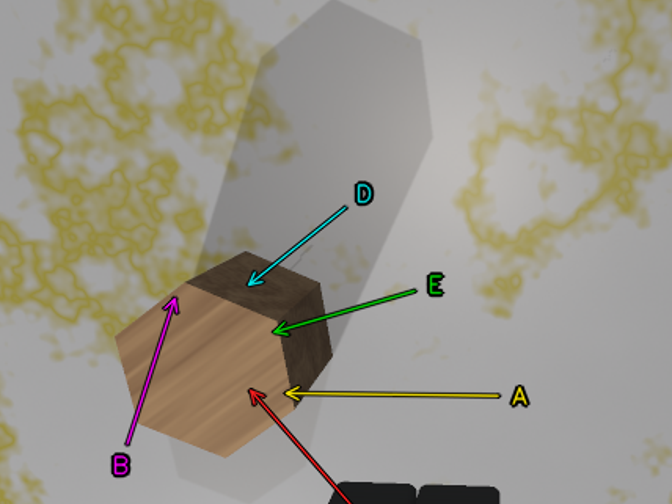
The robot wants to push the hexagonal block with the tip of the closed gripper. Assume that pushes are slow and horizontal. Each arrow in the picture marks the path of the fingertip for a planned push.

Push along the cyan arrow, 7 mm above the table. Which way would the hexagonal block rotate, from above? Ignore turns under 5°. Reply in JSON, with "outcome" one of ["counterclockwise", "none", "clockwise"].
{"outcome": "counterclockwise"}
